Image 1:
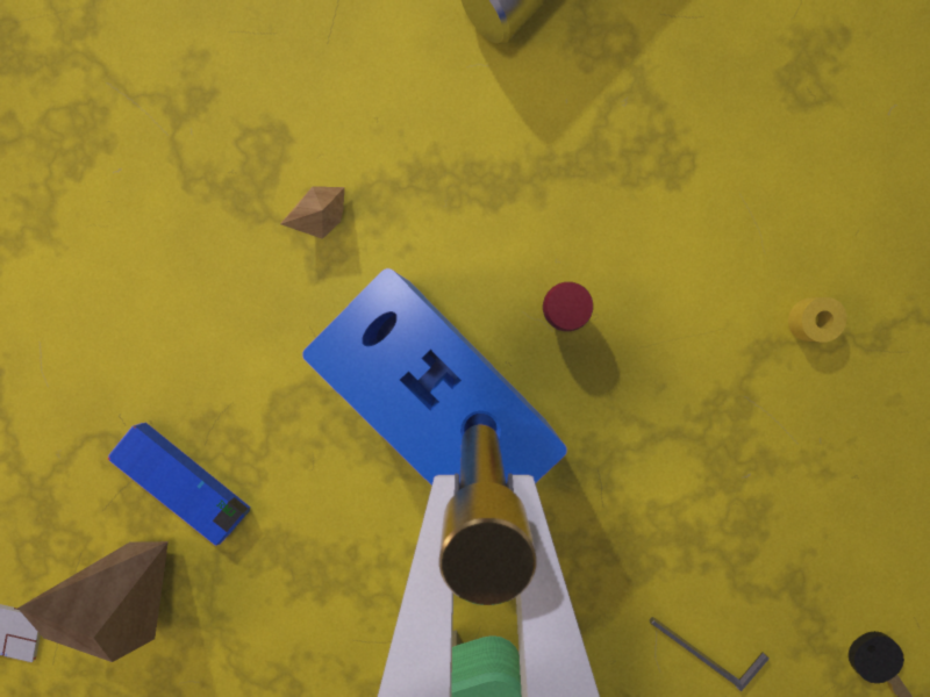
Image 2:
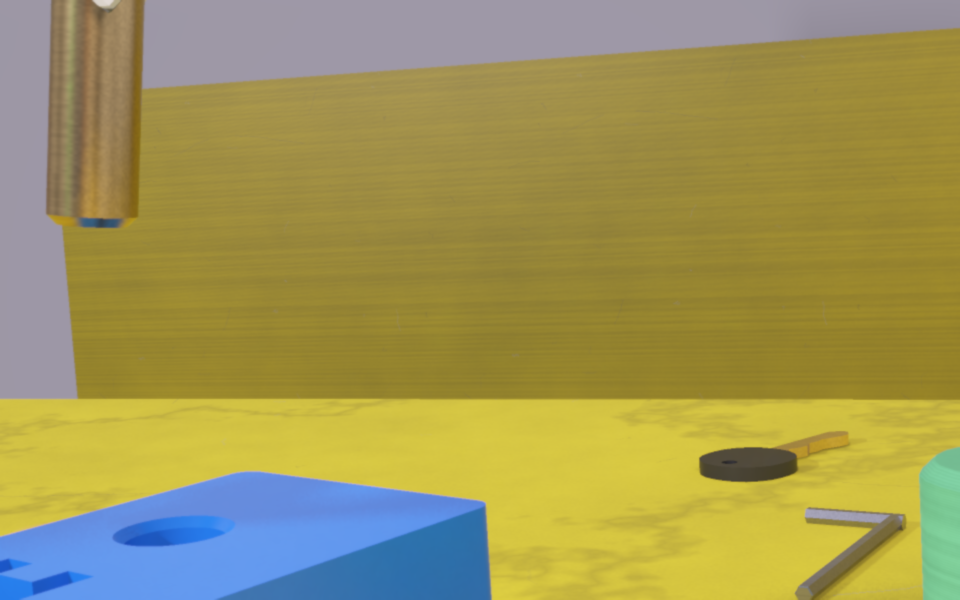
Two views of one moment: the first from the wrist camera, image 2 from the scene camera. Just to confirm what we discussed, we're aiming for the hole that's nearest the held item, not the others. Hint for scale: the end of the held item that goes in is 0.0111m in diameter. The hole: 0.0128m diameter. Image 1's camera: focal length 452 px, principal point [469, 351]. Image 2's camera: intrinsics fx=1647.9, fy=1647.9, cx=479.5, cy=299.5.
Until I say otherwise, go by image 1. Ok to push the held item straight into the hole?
Not yet. Swing the held item's rear end 6° up in the image, pivoting on its tip. Move the held item 1.1 mm right and 6.7 mm down in the image. Then slide it straight in.
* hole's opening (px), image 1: [480, 430]
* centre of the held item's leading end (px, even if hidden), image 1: [480, 441]
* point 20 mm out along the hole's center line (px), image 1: [482, 445]
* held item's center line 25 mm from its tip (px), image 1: [482, 480]
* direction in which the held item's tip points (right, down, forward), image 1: [0.00, -0.19, 0.98]
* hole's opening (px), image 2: [174, 530]
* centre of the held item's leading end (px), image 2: [91, 225]
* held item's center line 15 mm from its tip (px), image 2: [95, 102]
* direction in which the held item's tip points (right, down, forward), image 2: [-0.05, 0.99, 0.10]
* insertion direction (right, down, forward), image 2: [0.06, 0.99, 0.11]
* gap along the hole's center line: 39.1 mm
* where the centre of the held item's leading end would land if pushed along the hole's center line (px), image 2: [119, 537]
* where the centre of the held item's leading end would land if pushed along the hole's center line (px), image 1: [477, 413]
